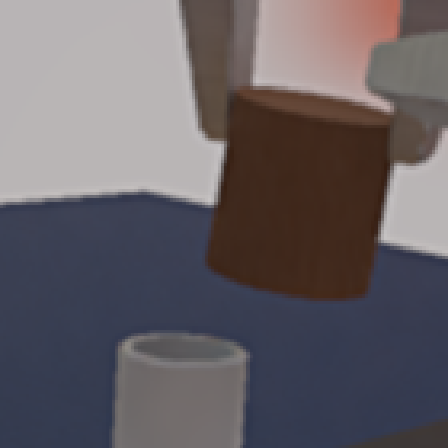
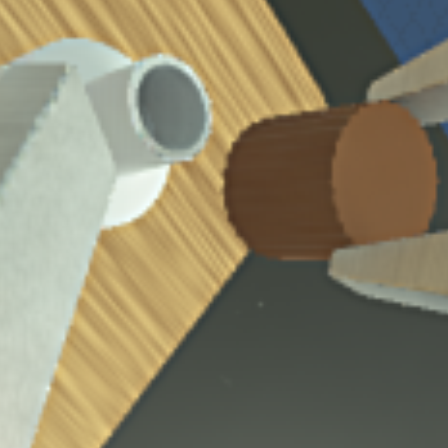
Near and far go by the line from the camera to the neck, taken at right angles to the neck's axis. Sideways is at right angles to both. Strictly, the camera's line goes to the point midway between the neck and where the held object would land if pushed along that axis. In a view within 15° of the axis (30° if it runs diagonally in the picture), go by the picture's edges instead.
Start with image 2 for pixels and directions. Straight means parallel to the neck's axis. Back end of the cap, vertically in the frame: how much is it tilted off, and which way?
5°, down
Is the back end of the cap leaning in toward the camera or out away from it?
toward
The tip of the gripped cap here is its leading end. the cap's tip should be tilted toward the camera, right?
yes
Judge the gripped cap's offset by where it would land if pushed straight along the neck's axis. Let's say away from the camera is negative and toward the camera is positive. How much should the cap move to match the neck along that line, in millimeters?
+10.2 mm
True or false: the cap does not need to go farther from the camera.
True
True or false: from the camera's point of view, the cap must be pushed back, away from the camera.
False
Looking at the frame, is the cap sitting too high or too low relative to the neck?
Too low
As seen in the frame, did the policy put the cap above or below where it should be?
Below
